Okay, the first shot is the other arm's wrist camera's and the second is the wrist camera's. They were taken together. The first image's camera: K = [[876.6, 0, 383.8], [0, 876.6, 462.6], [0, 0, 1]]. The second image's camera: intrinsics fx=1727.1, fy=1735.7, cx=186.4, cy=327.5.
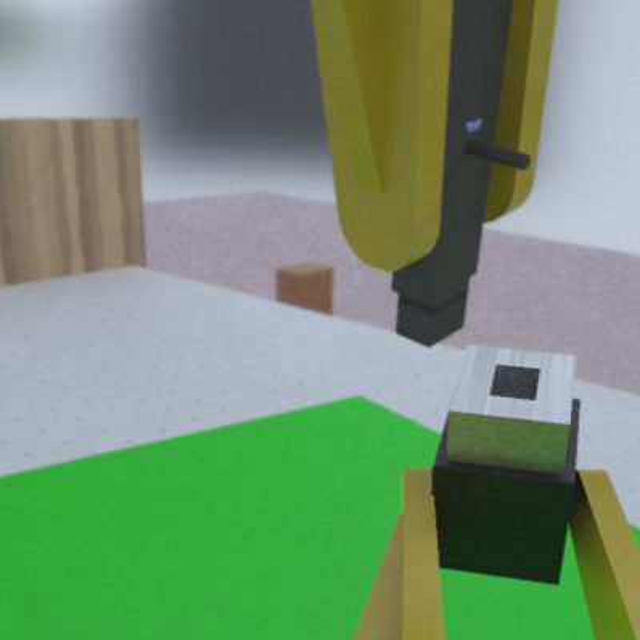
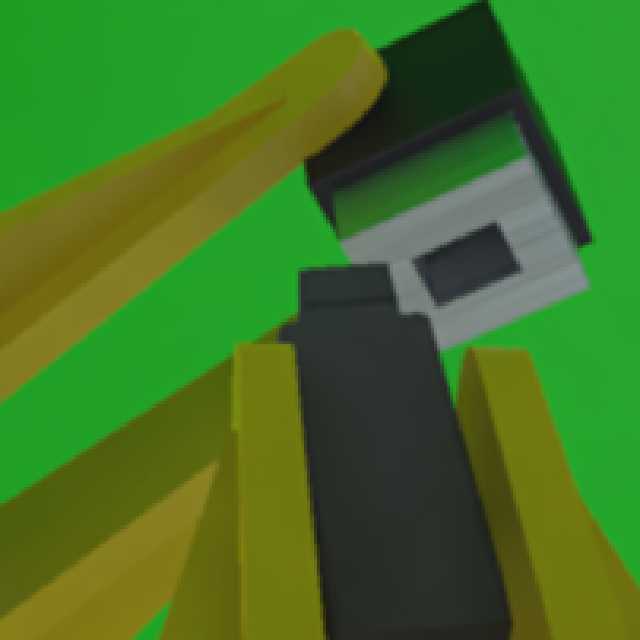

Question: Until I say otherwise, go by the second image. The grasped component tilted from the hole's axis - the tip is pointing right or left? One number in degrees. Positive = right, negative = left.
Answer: -2

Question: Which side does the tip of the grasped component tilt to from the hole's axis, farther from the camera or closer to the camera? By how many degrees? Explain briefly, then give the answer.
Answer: Tip at [342, 289]
30 mm back along its center line: [411, 596]
If it were straight, that would be at [389, 580]
The difference has a component of 20.9 px farther from the camera
At about 11.91 px/mm, that's 20.9 / 11.91 = 1.8 mm
Its back end leans asin(1.8 / 30) = 3° that way, so its tip points closer to the camera
Answer: Closer, 3°

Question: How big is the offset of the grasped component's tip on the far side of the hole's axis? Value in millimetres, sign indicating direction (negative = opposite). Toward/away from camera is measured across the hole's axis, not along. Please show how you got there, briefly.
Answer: The second image: tip at [342, 289], hole at [466, 265]
The first image: tip at [429, 331], hole at [515, 381]
Let g be the gap along the axis, d the offset away from the second image's camera, and s the offset to the right in the second image
s ≈ -9.6 mm
In the second image it looks -0.7 mm out along the axis: 0.59 g + 0.81 d + 0.05 s = -0.7
In the first image it looks 4.7 mm out along the axis: 0.86 g - 0.15 d + 0.5 s = 4.7
Solving: g = 9.8 mm, d = -7.4 mm
Answer: -7.4

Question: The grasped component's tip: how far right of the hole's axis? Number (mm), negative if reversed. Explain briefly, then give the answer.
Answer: Tip at [342, 289], hole at [466, 265]
Gap along the axis ≈ 9.8 mm
Pushed straight in, it lands at [330, 216]
Its miss has a component of 122.7 px left
Scale that way ≈ 12.75 px/mm
Offset = 122.7 / 12.75 = 9.6 mm
Answer: -9.6

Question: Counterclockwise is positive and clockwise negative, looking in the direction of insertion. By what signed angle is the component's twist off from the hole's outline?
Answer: -26°

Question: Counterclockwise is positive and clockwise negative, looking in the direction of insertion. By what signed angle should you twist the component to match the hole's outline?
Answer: +26°
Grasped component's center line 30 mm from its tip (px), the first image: [460, 34]
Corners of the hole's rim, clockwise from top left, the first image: [496, 364], [540, 368], [535, 400], [488, 395]
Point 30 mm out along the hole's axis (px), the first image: [539, 128]
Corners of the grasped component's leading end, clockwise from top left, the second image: [297, 267], [387, 260], [385, 310], [297, 317]
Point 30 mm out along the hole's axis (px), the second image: [535, 523]
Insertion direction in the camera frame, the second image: [-0.02, -0.59, 0.80]
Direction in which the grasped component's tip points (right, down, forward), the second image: [-0.07, -0.63, 0.77]
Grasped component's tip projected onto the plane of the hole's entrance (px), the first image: [427, 406]

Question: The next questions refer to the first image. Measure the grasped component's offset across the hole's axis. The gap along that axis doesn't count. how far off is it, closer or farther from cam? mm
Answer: closer, 6.5 mm
